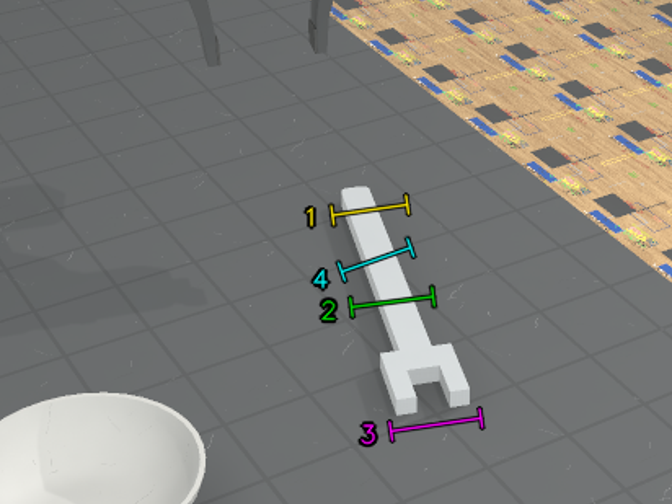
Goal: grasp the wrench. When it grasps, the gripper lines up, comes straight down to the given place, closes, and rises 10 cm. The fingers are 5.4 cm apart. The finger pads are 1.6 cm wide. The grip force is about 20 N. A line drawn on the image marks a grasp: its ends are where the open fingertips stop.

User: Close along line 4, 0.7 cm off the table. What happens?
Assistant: It swings in the fingers, since they grip too far from its center of mass.
